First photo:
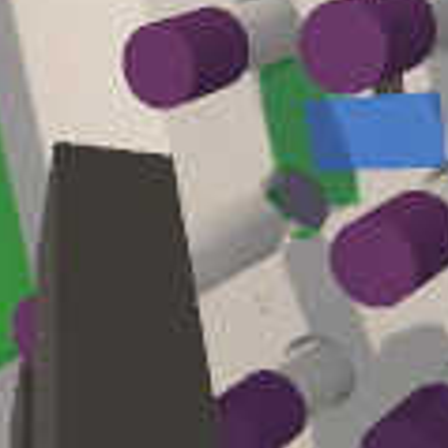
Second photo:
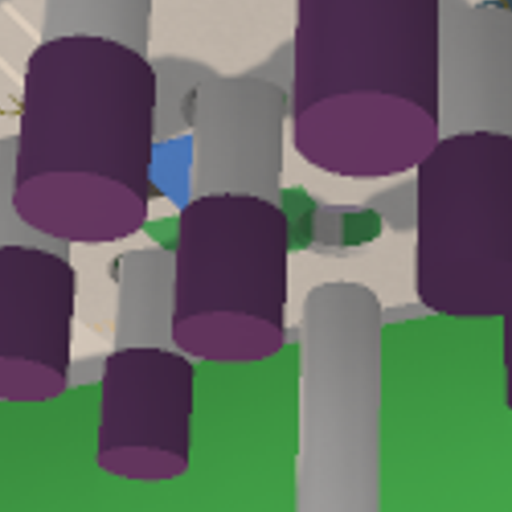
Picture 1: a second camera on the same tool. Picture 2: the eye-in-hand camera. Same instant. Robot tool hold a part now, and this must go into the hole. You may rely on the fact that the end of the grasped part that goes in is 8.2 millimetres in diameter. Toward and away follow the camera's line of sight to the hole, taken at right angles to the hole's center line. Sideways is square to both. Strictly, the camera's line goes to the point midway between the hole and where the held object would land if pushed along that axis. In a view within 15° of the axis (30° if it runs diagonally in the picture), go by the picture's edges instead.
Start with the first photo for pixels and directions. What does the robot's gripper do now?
It's lined up and straight, so slide it straight in.
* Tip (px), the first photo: x=258, y=224
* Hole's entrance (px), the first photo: x=292, y=206
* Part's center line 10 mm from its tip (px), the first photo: x=214, y=248
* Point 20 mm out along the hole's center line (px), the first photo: x=206, y=253
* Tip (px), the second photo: x=341, y=298
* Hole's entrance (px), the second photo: x=341, y=231
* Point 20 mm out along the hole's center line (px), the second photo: x=337, y=406
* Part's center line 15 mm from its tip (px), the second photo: x=339, y=432
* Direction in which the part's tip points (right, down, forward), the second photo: [0.03, -0.95, 0.30]
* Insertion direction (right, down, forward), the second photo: [0.03, -0.95, 0.30]
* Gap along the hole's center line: 7.8 mm
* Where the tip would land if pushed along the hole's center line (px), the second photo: x=343, y=232
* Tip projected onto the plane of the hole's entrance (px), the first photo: x=290, y=207
